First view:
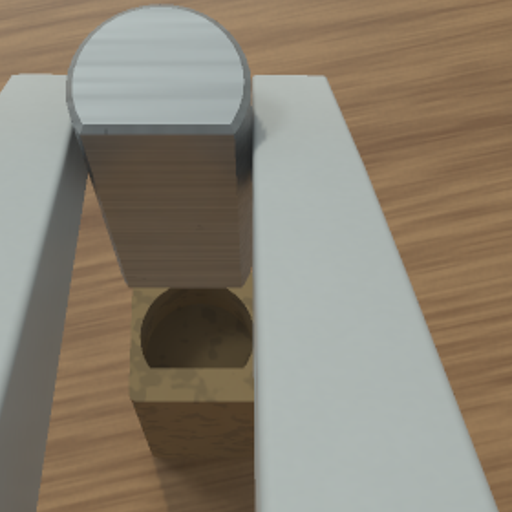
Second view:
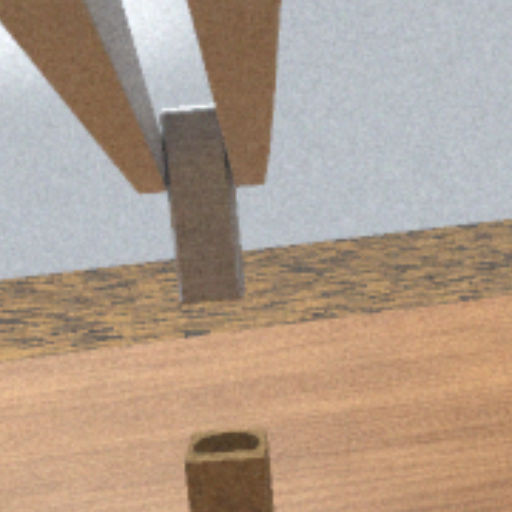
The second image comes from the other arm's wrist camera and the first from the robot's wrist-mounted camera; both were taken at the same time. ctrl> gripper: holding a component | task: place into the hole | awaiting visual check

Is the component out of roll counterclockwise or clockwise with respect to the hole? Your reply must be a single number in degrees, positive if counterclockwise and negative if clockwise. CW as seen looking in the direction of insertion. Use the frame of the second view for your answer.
0
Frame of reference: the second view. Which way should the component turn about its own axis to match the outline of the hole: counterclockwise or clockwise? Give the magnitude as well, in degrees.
0°
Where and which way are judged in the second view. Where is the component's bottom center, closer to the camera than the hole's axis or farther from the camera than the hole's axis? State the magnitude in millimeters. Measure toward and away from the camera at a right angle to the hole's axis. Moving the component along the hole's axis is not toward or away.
0.2 mm farther
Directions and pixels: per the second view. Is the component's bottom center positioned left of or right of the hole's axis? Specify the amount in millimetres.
0.0 mm
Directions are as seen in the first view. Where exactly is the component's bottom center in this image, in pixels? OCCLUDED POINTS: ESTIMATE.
x=186, y=252
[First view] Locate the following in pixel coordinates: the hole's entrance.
x=197, y=335
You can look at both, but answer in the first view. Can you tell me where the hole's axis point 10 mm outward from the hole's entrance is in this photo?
x=194, y=314
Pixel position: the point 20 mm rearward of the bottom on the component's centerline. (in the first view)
x=174, y=183
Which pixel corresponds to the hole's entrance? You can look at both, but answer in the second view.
x=226, y=444
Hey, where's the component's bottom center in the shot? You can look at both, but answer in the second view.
x=212, y=297
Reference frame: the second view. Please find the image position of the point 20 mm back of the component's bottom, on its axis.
x=203, y=207
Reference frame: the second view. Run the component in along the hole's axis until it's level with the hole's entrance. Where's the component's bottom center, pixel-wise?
x=226, y=444
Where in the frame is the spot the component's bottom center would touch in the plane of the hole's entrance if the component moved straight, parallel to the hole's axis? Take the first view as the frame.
x=197, y=334
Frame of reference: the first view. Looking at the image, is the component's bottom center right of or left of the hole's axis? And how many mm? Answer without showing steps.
0.0 mm
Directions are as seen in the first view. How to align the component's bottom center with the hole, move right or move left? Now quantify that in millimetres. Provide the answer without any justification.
0.0 mm
